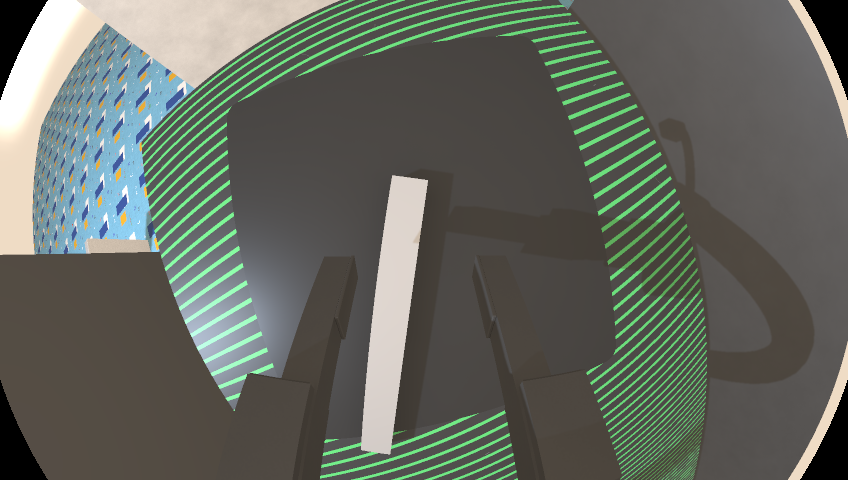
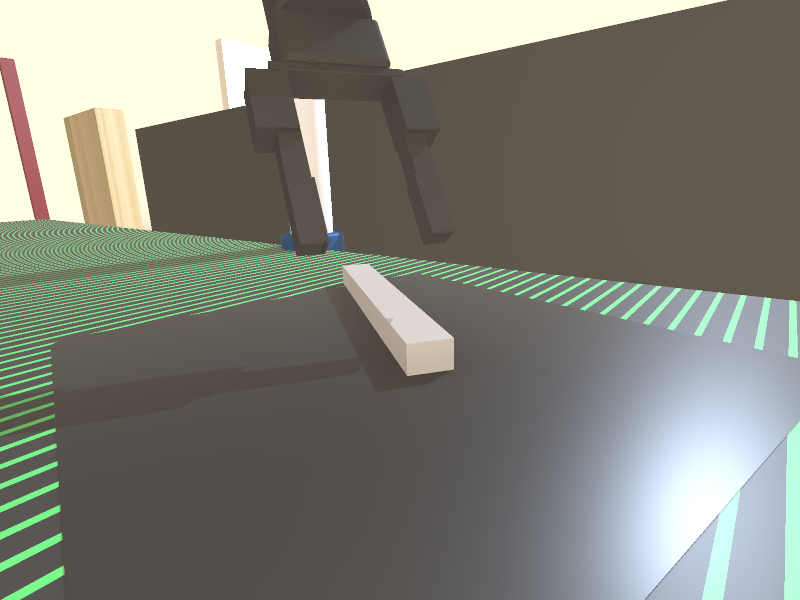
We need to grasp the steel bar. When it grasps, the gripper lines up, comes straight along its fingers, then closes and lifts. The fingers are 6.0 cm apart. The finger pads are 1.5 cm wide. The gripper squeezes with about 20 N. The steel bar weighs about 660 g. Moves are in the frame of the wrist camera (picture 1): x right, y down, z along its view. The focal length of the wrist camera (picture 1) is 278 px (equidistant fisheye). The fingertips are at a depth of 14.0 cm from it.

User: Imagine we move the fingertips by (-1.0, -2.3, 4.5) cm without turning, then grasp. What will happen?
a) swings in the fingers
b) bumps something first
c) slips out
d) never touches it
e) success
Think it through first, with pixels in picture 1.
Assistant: Open fingertips: (358, 226) and (447, 225)
Their height above the table: 1.2 cm
Way in: clear.
The fingers overlap it by 1.1 cm from their tips.
Width at the pads: 2.6 cm
Once gripped, the pads press on it about 10° from head-on.
Weight: about 660 g
Center of mass: (389, 333)
That's more twist than the pads can resist.
Answer: a

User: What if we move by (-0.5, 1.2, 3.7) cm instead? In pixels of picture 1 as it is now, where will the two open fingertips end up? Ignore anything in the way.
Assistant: (363, 280) and (456, 279)

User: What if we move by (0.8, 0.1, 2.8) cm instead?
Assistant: (380, 264) and (478, 263)
